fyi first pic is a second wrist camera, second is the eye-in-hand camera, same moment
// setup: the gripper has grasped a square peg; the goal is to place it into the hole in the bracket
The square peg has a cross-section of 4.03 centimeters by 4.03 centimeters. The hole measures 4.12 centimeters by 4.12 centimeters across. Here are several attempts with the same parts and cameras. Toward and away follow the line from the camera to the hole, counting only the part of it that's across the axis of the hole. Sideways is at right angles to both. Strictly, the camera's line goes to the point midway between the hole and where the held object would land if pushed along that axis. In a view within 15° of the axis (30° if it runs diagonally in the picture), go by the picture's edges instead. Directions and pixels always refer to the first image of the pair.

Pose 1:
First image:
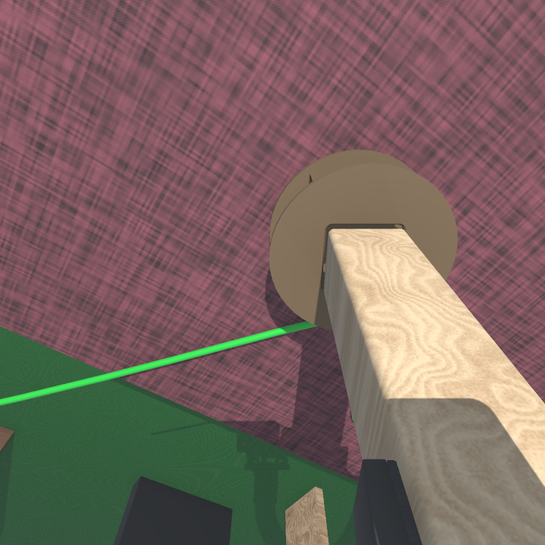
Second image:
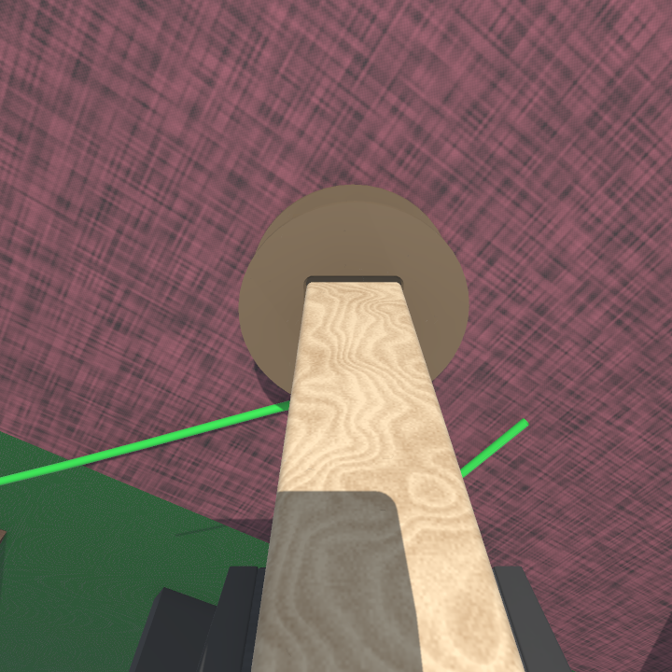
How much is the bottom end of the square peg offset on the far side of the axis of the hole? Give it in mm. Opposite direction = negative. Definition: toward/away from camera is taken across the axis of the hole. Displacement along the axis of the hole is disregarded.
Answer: 0

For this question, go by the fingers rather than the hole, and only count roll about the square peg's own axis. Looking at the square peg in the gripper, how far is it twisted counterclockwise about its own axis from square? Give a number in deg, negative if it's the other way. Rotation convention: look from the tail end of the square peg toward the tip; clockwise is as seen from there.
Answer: 0.0

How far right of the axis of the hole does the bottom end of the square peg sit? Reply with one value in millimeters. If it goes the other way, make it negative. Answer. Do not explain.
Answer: 0

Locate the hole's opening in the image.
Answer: (361, 260)

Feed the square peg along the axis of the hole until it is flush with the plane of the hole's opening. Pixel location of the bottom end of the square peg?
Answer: (361, 260)

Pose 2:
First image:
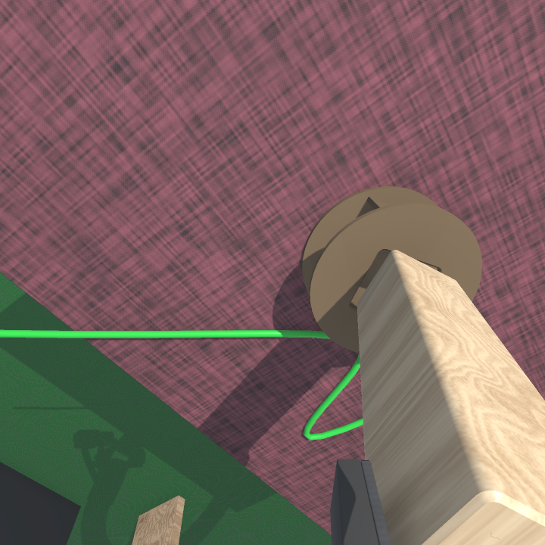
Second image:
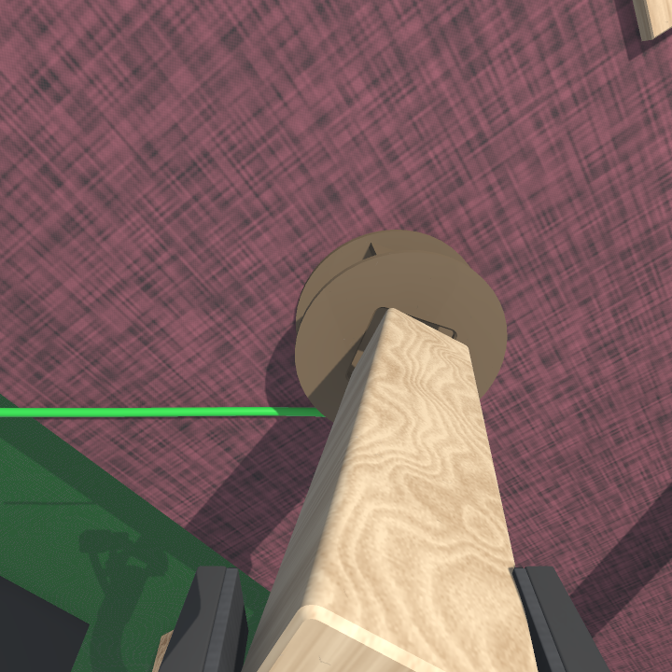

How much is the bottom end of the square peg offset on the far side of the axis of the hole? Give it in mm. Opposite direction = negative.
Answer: -2

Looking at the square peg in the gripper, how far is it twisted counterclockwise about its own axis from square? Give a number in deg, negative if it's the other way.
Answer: -25.3

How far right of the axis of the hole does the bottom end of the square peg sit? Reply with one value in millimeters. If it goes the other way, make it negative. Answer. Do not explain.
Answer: 3

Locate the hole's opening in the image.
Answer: (394, 289)

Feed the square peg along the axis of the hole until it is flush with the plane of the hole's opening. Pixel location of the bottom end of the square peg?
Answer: (397, 283)

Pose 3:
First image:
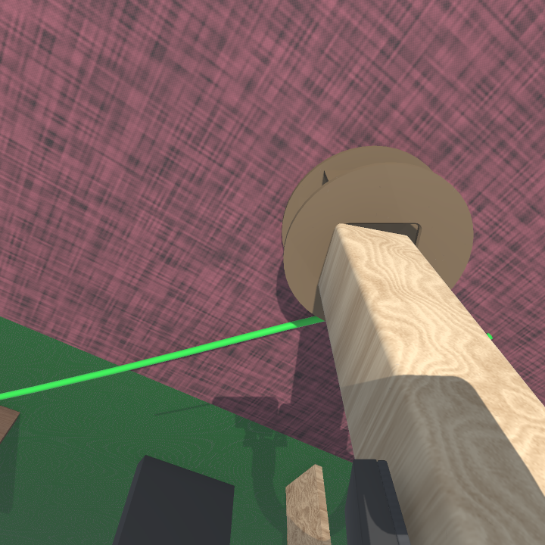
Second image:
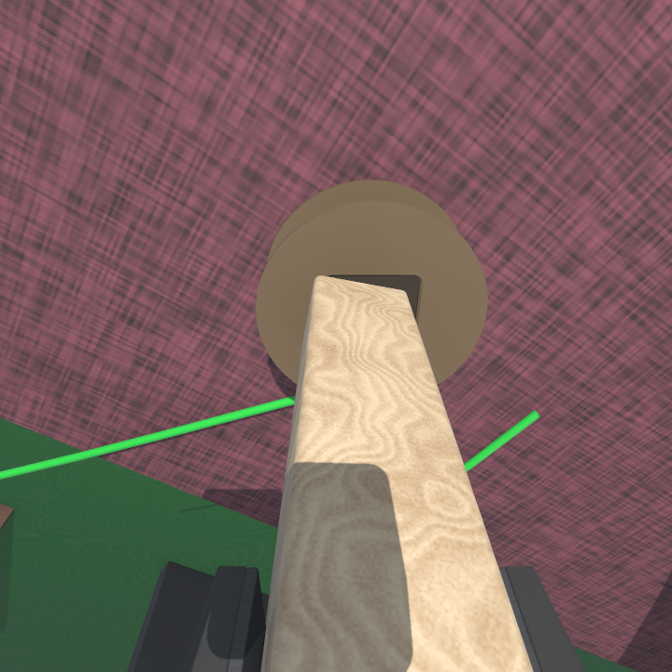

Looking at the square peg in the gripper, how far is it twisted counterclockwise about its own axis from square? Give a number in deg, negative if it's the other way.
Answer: -11.1

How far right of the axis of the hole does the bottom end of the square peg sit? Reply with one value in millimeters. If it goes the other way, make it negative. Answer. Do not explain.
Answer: -8

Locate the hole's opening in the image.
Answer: (375, 258)

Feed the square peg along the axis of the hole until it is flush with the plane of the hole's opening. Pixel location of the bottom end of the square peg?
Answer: (360, 260)
